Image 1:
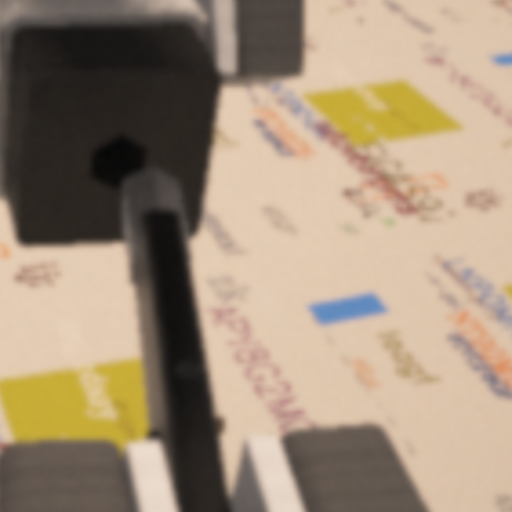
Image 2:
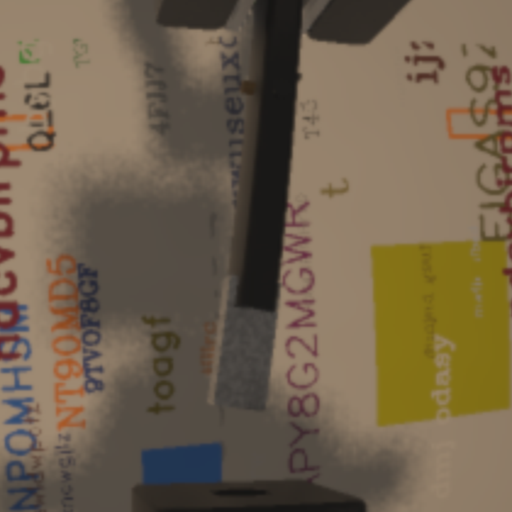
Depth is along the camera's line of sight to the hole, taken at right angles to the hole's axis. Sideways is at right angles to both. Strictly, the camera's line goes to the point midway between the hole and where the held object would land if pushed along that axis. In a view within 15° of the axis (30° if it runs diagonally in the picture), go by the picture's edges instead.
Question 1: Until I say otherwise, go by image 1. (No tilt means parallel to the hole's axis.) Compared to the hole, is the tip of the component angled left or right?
Right.
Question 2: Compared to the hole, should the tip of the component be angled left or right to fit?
Left.
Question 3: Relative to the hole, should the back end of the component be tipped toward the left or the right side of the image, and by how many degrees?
Toward the right side, 7.5 degrees
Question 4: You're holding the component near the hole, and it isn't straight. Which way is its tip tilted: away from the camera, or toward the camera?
away
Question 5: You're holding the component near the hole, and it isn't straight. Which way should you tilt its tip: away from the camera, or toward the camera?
toward
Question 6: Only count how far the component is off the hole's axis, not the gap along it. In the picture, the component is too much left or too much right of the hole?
Too much right
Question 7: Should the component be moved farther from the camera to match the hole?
Yes
